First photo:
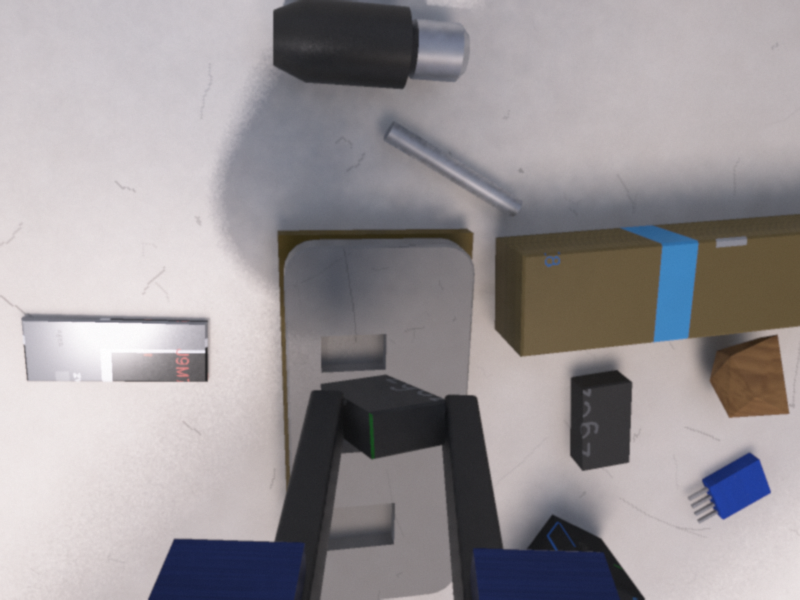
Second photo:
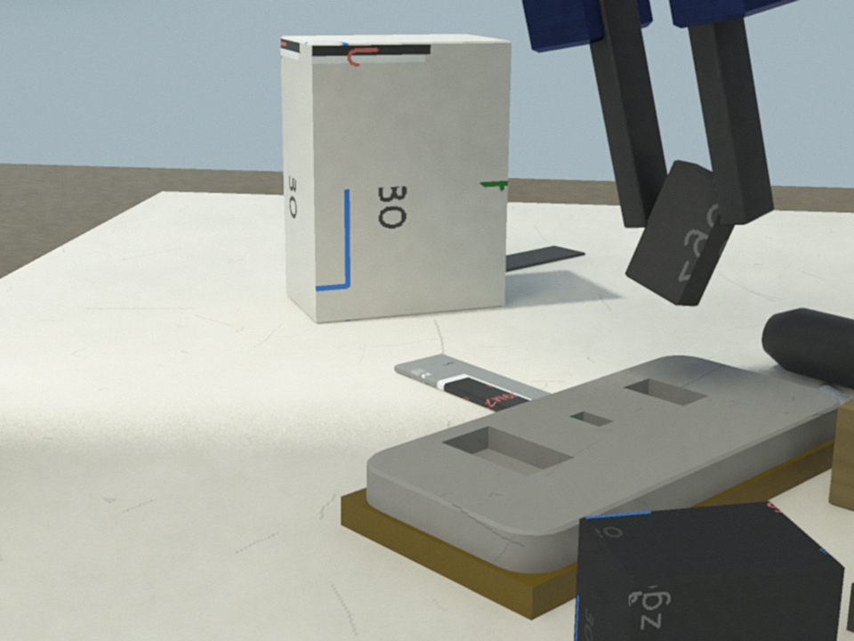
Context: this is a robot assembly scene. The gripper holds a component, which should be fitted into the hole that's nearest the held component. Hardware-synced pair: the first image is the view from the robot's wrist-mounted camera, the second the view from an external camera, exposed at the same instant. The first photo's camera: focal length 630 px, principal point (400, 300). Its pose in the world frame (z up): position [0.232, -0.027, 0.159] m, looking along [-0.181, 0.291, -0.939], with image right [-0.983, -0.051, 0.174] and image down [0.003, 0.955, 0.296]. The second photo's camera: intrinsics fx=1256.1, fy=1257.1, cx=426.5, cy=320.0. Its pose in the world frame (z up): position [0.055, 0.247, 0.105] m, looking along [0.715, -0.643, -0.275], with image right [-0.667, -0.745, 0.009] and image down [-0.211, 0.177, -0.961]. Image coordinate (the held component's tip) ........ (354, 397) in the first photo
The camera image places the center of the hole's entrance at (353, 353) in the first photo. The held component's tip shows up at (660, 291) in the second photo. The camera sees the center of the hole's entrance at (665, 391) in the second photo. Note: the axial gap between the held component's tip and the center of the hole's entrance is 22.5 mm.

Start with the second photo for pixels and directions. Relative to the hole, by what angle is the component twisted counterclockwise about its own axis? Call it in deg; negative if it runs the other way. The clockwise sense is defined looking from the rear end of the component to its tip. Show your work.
Across its tip, its midline runs from (636, 277) to (685, 306)
Matched to the hole, that would run from (636, 277) to (685, 306)
So it's rolled about 0°
=> 0

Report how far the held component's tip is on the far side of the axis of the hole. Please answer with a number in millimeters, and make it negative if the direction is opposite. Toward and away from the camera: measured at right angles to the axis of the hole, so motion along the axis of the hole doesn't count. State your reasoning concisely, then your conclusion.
The second photo: tip at (660, 291), hole at (665, 391)
The first photo: tip at (354, 397), hole at (353, 353)
Let g be the gap along the axis, d the offset away from the second photo's camera, and s the offset to the right in the second photo
s ≈ -2.5 mm
In the second photo it looks 21.5 mm out along the axis: 0.95 g + 0.32 d = 21.5
In the first photo it looks 9.2 mm out along the axis: 0.39 g - 0.86 d - 0.33 s = 9.2
Solving: g = 22.5 mm, d = 0.5 mm
=> 0.5

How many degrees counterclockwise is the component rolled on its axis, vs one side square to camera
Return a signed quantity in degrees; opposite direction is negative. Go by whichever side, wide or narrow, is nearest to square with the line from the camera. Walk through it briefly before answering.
Across its tip, its midline runs from (636, 277) to (685, 306)
Square to the camera, that would run from (630, 278) to (690, 304)
So it's rolled about 31° clockwise
=> -31

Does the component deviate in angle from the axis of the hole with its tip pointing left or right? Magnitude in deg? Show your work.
Tip at (660, 291)
20 mm back along its center line: (698, 207)
If it were straight, that would be at (665, 200)
The difference has a component of 32.7 px right
At about 4.8 px/mm, that's 32.7 / 4.8 = 6.8 mm
Its rear end leans asin(6.8 / 20) = 20° that way, so its tip points left
=> Left, 20 degrees

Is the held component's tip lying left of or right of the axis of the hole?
Left

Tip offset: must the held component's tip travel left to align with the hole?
No
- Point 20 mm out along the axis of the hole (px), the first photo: (363, 387)
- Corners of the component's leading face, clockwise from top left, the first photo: (322, 385), (383, 376), (384, 409), (324, 419)
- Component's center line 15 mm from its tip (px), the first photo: (382, 413)
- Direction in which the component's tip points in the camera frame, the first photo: [-0.43, -0.06, 0.90]
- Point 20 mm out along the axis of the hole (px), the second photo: (671, 304)
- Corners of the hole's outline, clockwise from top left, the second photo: (622, 387), (649, 378), (709, 395), (683, 405)
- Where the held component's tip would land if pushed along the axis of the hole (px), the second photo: (654, 390)
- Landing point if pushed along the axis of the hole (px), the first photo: (344, 357)

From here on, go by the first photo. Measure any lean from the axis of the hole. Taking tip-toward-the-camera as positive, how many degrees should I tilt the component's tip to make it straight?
9 degrees
